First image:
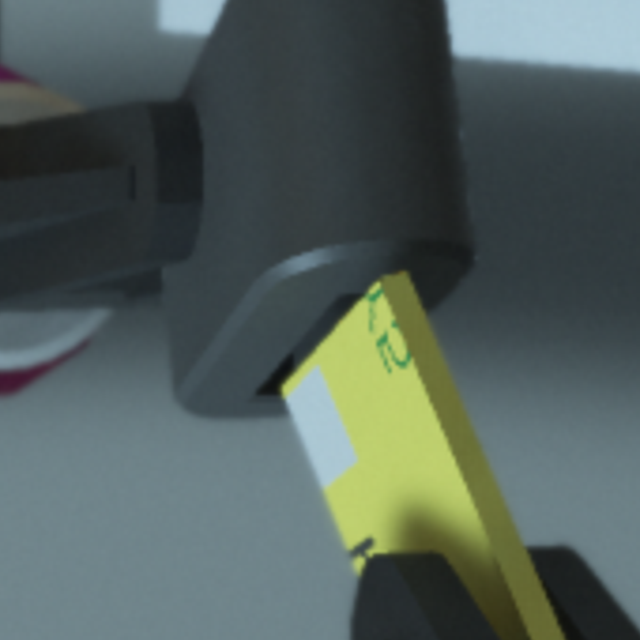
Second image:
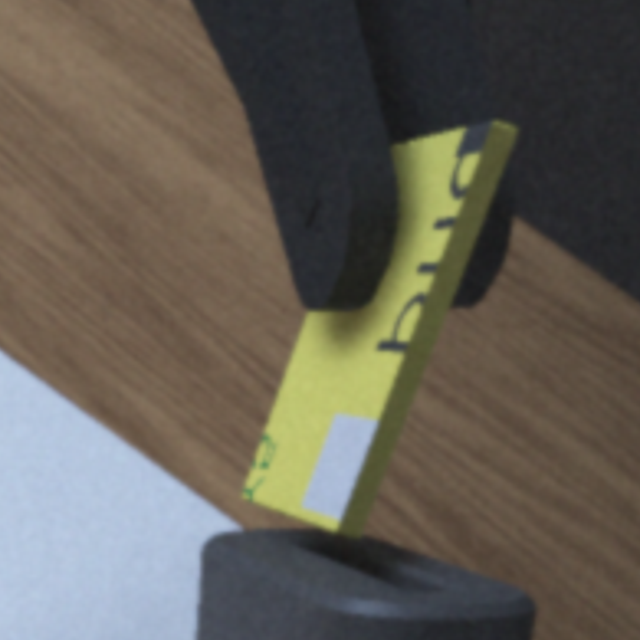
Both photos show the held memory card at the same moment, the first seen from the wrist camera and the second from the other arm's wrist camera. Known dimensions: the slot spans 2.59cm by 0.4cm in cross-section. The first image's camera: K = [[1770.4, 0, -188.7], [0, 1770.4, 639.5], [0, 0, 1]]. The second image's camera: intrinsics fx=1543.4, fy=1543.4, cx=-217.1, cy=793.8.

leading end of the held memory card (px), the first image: (337, 333)
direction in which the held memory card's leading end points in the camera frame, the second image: [-0.27, 0.92, 0.28]
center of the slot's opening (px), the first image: (318, 352)
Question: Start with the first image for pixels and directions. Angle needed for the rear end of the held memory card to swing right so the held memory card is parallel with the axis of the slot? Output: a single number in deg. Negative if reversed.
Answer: -16
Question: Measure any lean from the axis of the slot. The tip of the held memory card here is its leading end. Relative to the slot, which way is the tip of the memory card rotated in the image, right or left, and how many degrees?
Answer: Left, 16 degrees
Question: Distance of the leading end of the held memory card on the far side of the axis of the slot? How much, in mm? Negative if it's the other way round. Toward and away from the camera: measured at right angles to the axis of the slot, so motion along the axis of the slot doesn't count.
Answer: -11.5
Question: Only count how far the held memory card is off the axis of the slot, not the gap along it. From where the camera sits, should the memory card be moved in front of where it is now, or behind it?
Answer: behind
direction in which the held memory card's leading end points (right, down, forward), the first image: [-0.33, -0.93, 0.15]
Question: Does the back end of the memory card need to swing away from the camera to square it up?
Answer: No
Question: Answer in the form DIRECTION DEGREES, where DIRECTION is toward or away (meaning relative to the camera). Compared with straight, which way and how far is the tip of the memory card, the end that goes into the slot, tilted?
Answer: toward 6
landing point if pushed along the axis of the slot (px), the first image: (334, 304)
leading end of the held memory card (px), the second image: (295, 517)
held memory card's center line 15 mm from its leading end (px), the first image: (414, 516)
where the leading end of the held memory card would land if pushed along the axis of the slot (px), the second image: (292, 543)
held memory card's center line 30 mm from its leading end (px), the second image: (426, 165)
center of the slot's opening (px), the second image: (368, 562)
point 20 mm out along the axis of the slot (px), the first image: (342, 592)
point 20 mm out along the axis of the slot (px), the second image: (393, 306)
